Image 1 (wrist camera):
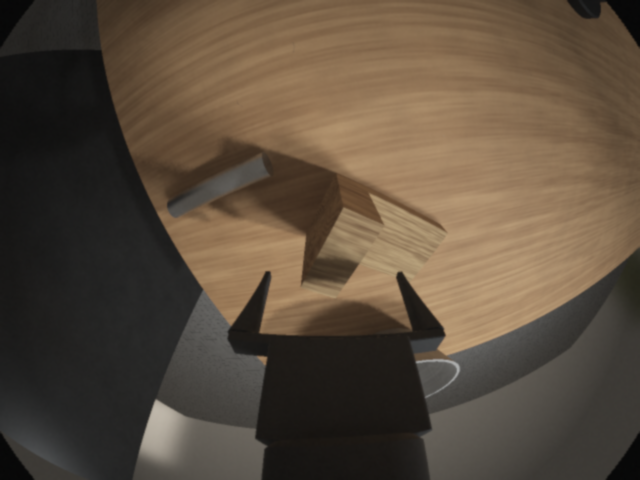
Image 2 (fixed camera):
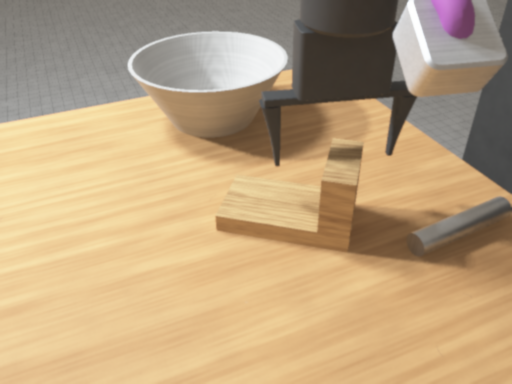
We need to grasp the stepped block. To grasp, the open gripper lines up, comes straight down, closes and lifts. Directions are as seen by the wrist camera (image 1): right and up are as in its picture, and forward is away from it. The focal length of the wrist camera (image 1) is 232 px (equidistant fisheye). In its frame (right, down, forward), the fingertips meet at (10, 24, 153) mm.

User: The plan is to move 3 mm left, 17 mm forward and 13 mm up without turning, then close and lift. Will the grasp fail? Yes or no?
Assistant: No

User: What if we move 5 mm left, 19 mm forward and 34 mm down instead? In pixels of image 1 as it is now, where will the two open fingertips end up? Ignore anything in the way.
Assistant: (271, 313) and (380, 313)

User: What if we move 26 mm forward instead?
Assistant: (278, 269) and (386, 270)

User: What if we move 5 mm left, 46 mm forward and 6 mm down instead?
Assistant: (276, 273) and (374, 273)
